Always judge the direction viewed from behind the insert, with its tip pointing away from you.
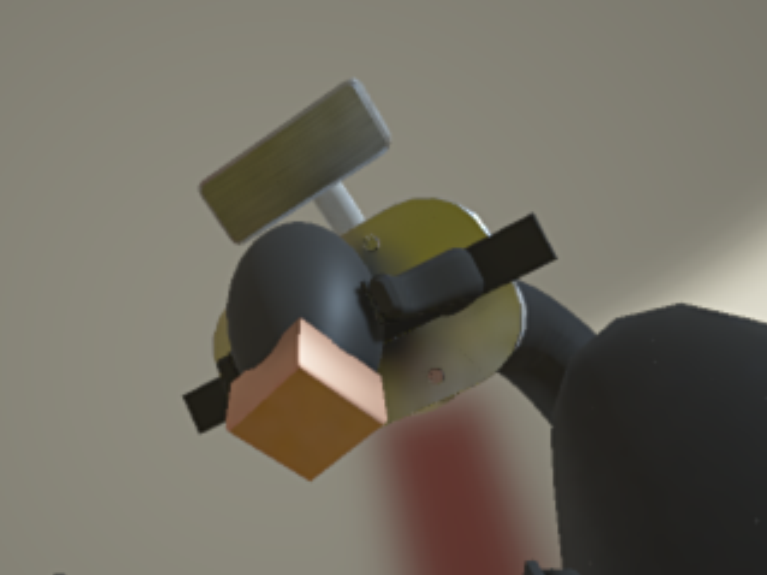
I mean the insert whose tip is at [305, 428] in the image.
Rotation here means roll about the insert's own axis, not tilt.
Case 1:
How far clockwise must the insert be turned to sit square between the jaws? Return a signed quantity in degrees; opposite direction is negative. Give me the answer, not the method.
-17

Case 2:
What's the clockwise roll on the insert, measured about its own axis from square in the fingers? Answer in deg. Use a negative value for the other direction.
17
